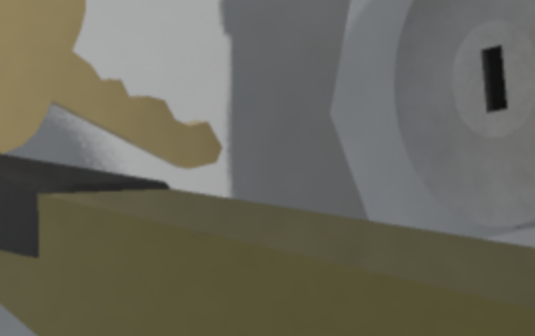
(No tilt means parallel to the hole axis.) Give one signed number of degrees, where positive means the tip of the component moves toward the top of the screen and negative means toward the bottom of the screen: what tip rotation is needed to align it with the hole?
22
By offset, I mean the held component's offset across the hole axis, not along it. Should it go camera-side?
Yes.
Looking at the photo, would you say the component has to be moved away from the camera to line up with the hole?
No
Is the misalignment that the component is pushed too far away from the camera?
Yes
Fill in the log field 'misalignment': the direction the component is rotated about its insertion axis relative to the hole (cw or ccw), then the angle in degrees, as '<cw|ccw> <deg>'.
cw 11
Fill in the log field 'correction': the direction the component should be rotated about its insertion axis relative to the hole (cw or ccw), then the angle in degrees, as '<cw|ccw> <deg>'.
ccw 11
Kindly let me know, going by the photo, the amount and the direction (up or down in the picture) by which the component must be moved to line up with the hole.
Up, 9.0 mm
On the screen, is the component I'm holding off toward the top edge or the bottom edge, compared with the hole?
bottom
